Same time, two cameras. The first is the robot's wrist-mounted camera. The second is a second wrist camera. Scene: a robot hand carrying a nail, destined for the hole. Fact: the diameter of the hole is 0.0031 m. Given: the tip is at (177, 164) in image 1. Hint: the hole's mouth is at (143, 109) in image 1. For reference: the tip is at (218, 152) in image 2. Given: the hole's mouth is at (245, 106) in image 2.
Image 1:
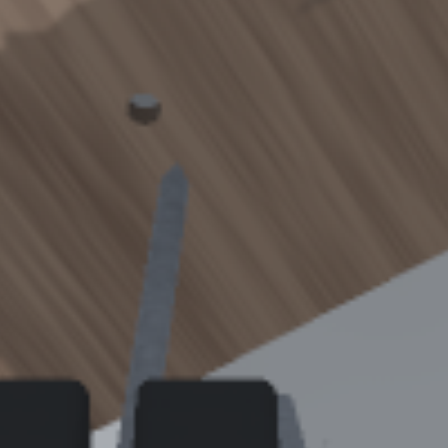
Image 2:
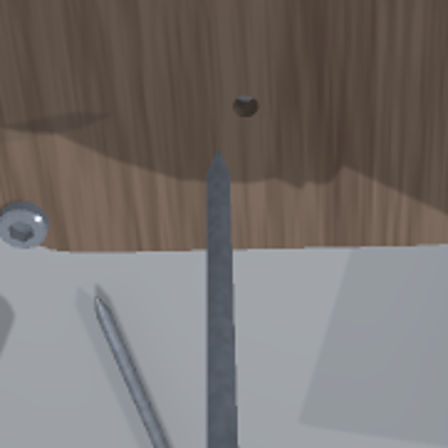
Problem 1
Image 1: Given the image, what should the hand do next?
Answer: Swing the nail's back end 2.8 degrees right, pivoting on its tip. Move the nail 3 mm left. Then guide it straight in.
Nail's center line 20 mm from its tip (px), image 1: (158, 291)
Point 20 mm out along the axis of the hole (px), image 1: (134, 220)
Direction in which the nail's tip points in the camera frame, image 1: [0.05, -0.58, 0.81]
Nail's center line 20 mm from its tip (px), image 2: (220, 295)
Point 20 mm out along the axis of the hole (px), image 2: (244, 222)
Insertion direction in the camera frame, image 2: [0.03, -0.45, 0.89]
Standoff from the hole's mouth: 11 mm
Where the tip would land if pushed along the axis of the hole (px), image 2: (221, 95)
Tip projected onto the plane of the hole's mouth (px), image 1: (180, 107)
